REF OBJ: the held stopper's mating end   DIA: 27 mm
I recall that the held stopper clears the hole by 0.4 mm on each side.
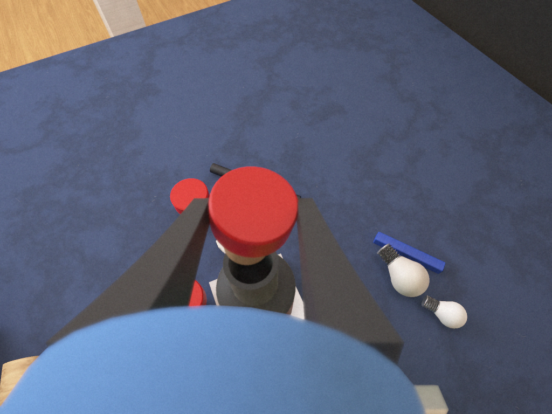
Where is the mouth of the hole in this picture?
(250, 262)
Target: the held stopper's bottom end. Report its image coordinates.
(246, 242)
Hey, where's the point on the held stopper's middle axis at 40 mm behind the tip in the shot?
(254, 206)
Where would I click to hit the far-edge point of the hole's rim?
(246, 242)
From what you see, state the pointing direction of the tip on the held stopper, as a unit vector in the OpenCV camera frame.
[-0.16, 0.46, 0.87]
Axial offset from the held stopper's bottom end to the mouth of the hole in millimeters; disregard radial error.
31.0 mm
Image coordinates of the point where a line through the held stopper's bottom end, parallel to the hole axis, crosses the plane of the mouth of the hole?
(250, 262)
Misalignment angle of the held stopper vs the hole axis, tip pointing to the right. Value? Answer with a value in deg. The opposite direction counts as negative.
-9
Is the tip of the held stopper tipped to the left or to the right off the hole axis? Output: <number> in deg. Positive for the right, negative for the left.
-9
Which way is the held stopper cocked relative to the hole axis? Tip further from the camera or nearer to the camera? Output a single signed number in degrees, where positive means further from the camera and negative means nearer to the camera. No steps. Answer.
2
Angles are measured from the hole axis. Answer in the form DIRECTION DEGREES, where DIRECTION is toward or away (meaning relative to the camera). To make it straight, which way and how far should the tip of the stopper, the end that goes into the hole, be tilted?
toward 2
